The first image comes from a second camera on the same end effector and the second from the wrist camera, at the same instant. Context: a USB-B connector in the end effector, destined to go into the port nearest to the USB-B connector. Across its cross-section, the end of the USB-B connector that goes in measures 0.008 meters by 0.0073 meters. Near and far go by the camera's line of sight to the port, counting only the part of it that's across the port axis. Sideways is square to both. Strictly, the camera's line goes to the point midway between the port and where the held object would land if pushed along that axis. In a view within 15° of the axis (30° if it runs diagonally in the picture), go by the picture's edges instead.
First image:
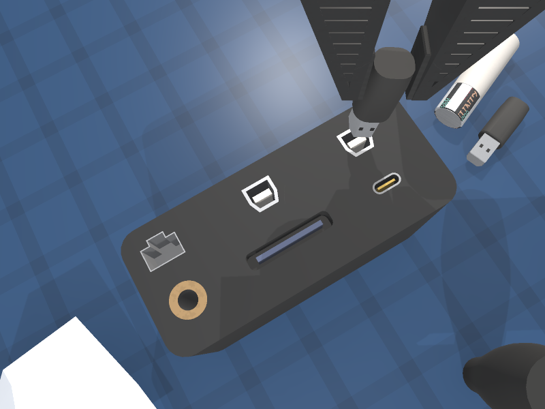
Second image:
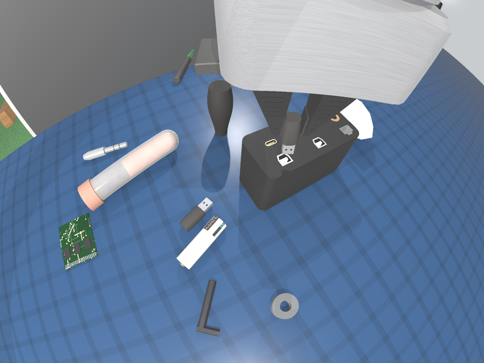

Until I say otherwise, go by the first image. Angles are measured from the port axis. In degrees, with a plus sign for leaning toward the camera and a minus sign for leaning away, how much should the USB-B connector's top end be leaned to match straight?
+6°

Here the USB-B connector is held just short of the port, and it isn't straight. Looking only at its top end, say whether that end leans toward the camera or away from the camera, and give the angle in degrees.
Away from the camera, 6°

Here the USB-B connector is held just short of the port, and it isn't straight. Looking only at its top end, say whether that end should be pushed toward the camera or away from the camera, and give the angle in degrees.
Toward the camera, 6°

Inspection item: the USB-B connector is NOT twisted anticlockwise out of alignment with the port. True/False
True

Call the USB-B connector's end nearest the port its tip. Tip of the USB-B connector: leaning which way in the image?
Left

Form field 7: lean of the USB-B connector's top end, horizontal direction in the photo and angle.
Right, 5°
